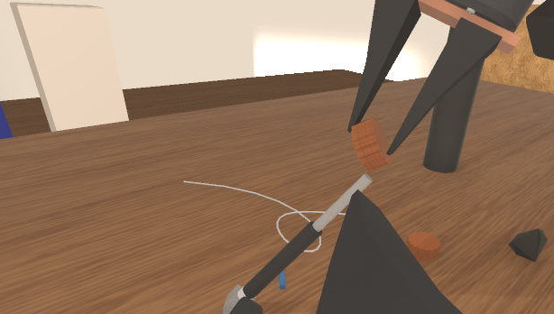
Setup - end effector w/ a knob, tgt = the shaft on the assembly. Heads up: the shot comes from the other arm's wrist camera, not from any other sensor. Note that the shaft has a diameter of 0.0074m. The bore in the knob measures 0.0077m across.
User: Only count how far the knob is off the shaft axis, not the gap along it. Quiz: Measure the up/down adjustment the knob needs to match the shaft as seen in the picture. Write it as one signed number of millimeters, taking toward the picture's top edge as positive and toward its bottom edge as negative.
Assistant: -17.2 mm
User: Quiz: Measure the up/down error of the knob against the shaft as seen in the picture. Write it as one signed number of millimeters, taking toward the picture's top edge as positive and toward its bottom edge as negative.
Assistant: +17.2 mm
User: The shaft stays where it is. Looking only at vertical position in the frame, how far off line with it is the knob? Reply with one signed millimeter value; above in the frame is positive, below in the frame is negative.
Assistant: +17.2 mm
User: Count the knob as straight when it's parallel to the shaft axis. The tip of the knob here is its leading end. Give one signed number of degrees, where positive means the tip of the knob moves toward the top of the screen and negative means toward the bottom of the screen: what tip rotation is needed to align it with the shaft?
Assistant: -23.2
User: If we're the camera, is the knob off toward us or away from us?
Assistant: away from us
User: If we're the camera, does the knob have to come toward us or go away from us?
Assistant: toward us
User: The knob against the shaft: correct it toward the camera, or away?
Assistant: toward the camera
